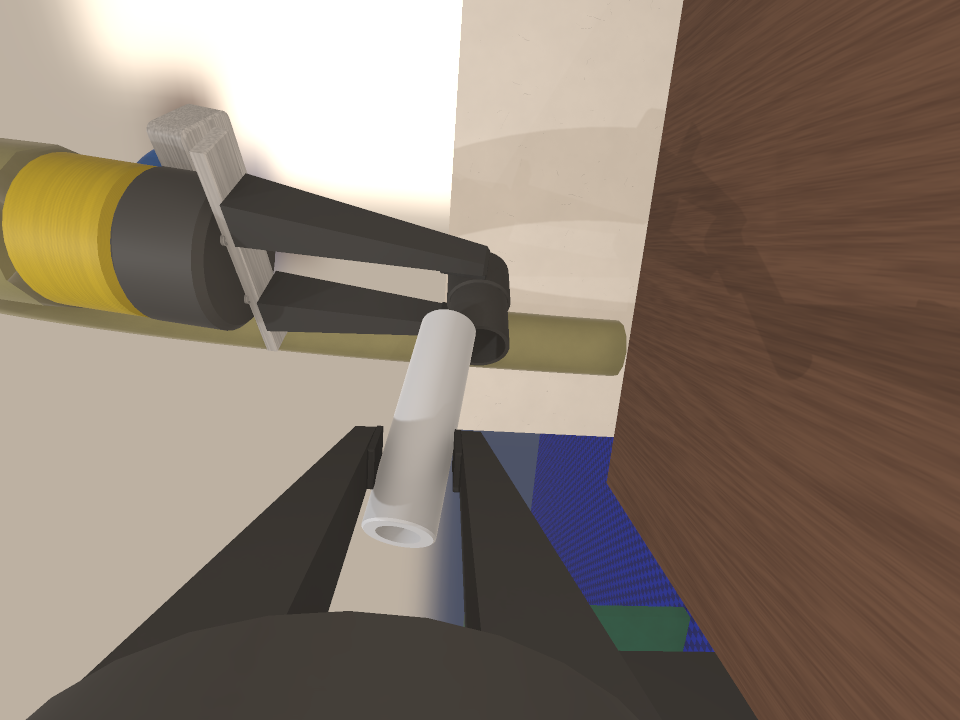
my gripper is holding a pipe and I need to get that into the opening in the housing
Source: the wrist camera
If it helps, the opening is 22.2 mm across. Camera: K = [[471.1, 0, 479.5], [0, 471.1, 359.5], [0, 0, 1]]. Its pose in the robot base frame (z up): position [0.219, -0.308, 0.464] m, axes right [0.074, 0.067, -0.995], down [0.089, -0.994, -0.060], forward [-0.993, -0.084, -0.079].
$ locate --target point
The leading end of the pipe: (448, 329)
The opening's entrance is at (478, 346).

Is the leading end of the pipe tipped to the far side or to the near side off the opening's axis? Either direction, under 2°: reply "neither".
neither

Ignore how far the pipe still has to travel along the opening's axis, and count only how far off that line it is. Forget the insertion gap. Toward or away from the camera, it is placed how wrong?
Too much toward the camera

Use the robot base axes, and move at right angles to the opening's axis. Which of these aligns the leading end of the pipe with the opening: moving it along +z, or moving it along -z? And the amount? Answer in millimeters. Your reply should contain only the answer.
-z, 13 mm

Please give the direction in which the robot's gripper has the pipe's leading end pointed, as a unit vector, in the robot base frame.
[-0.69, 0.71, -0.14]

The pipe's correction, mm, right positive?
12 mm

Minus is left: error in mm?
-12 mm

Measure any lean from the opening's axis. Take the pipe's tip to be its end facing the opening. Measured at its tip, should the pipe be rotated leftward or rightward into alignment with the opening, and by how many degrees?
Leftward, 8°

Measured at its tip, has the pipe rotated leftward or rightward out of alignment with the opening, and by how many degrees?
Rightward, 8°
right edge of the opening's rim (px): (505, 347)
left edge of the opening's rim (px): (452, 346)
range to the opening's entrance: 19.6 cm
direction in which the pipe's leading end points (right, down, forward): [0.13, -0.76, 0.63]
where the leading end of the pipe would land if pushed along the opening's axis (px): (448, 326)
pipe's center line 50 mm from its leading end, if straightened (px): (443, 442)
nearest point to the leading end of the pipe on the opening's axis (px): (478, 349)
